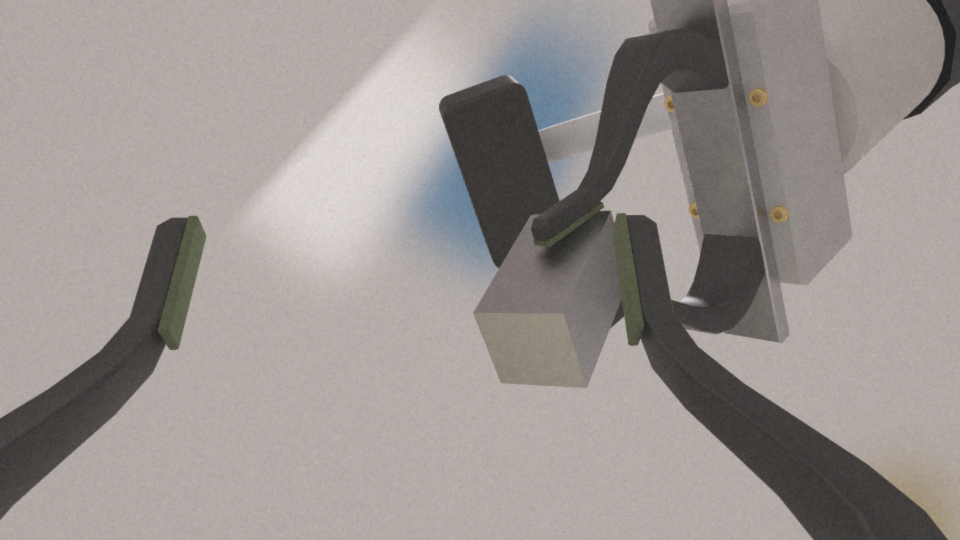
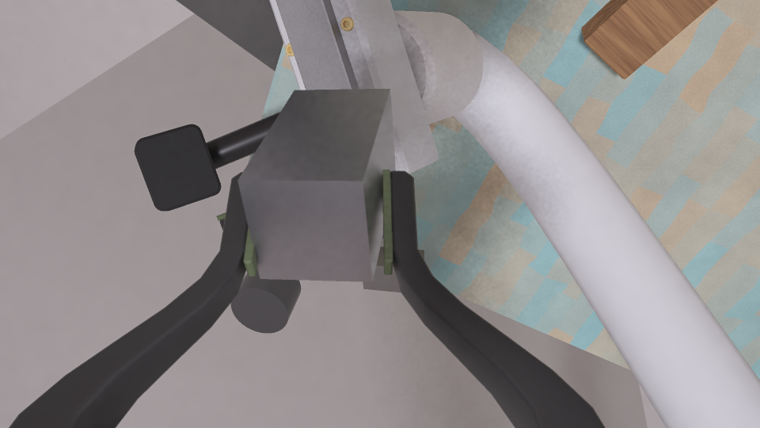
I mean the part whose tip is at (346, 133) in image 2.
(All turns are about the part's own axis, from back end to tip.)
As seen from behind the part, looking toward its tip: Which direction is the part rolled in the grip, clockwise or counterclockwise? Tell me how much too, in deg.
Counterclockwise, 4°

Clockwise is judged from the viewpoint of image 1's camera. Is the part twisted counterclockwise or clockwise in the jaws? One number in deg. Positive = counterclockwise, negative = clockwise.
-4

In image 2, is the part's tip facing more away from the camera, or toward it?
Away

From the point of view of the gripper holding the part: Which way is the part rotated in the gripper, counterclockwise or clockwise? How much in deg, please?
Counterclockwise, 4°
